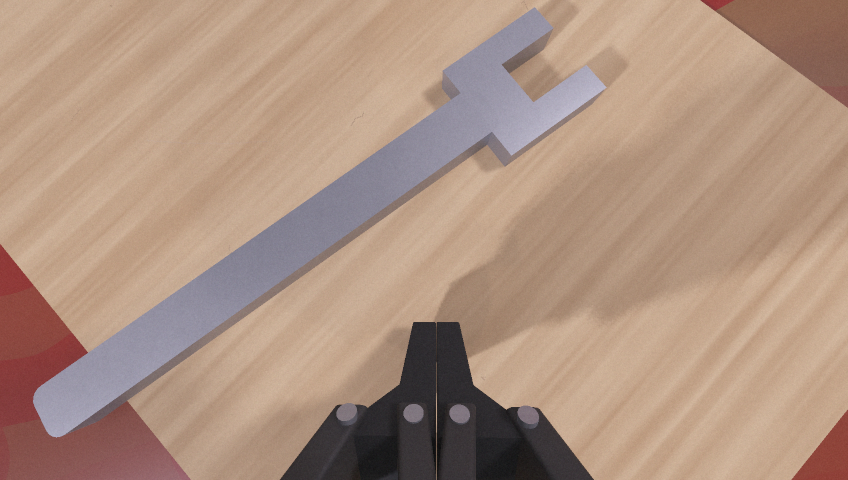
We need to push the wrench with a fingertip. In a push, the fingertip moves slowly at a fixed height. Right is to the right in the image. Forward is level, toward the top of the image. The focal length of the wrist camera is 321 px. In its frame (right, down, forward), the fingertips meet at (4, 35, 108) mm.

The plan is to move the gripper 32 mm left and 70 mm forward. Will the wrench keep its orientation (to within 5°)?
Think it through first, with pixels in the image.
The push goes from (436, 343) to (349, 148).
In the image, it goes mostly up.
The center of mass is at (346, 209).
The push's line passes right of the center of mass.
Pushing up, right of the center of mass, turns it counterclockwise.
Answer: No.
